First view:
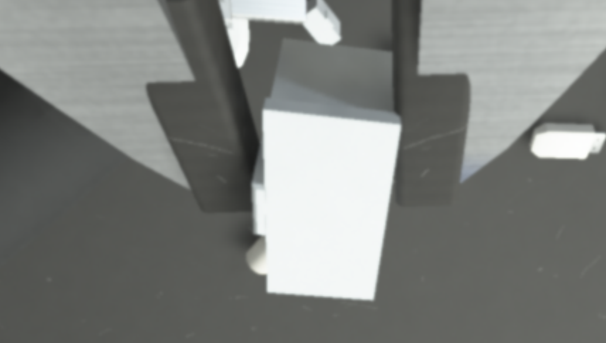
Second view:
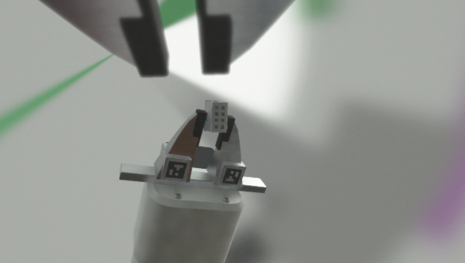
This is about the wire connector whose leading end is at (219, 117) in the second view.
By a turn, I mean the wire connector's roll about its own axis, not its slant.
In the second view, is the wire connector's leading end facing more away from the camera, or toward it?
toward
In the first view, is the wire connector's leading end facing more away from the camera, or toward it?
away
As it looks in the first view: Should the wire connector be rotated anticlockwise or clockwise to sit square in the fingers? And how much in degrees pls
9° anticlockwise
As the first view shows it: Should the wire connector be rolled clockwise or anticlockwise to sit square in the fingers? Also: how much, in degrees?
9° anticlockwise
